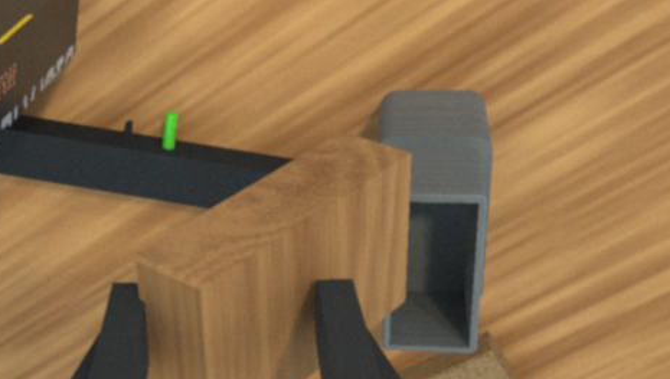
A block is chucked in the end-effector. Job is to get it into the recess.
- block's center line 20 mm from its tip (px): [295, 272]
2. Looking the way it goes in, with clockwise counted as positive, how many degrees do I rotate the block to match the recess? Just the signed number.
-2
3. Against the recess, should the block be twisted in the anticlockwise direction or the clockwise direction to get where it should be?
anticlockwise
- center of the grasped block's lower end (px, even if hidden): [376, 216]
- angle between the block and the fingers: 42°
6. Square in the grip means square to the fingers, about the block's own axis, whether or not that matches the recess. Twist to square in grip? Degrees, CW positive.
+3°
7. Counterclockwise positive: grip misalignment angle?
+3°
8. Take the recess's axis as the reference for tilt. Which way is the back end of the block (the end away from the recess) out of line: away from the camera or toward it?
Away from the camera
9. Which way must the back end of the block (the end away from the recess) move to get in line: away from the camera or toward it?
Toward it
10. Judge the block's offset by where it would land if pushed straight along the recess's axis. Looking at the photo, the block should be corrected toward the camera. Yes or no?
No
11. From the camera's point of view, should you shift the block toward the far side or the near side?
The far side
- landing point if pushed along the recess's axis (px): [377, 201]
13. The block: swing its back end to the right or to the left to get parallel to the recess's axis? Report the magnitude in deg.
33° right
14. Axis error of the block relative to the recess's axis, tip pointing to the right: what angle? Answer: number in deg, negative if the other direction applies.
33
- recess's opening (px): [432, 277]
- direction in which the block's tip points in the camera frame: [0.67, -0.44, 0.59]
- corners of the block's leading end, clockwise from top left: [347, 134], [410, 153], [404, 295], [346, 272]
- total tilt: 33°
